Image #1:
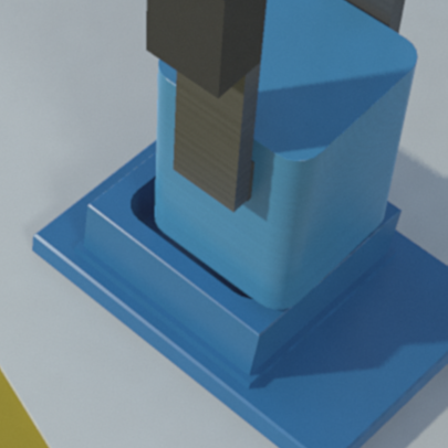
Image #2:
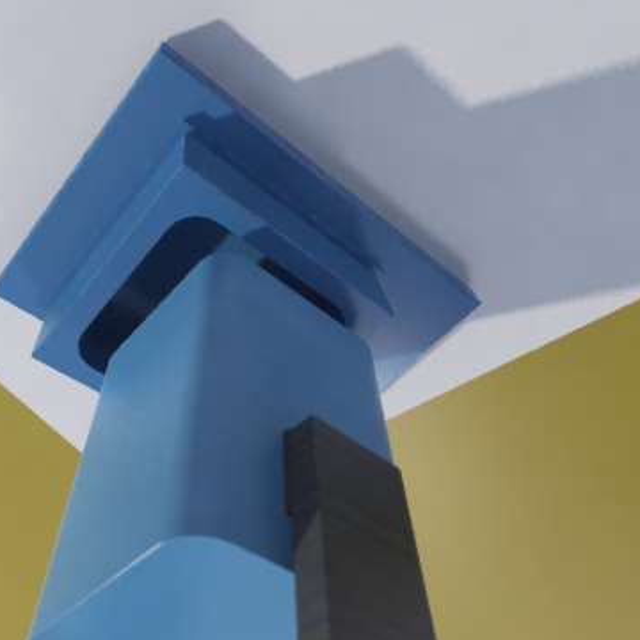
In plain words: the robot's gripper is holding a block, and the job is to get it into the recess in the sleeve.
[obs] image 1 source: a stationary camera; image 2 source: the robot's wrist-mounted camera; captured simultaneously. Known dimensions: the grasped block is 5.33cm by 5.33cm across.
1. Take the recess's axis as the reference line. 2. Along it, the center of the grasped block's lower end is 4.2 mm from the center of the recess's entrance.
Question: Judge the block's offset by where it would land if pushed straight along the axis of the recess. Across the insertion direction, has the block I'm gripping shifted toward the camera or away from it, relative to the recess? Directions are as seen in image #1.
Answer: It has shifted toward the camera.
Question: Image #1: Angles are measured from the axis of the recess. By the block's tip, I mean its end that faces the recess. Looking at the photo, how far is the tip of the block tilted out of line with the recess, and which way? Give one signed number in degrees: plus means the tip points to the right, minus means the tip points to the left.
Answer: 3.9°
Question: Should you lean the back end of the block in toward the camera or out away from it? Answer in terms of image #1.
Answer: away
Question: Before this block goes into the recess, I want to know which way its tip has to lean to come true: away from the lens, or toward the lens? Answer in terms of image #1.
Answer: Toward the lens
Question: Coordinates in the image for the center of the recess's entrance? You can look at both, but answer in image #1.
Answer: [244, 206]
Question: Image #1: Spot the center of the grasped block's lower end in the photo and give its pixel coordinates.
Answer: [268, 213]
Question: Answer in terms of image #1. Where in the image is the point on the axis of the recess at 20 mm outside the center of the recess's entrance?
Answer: [253, 165]
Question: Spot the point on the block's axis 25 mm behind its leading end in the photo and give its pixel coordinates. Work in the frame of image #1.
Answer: [274, 164]
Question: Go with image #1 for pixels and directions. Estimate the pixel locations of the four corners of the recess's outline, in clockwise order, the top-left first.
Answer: [118, 204], [233, 113], [371, 208], [256, 309]
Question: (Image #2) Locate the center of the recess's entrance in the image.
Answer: [211, 337]
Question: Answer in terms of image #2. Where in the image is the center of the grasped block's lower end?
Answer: [238, 362]
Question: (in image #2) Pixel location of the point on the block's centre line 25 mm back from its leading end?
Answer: [234, 435]
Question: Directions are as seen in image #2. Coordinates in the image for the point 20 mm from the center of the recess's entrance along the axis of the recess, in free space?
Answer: [211, 387]
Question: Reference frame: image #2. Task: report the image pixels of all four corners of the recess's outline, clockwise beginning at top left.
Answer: [189, 202], [358, 321], [227, 442], [65, 353]
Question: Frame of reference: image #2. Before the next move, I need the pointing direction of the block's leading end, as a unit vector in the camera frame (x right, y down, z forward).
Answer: [0.04, -0.60, 0.80]
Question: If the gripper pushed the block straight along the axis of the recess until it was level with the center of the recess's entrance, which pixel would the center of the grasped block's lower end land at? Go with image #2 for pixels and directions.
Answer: [237, 352]
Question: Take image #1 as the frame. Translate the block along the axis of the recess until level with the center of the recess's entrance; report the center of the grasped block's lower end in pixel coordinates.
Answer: [266, 222]
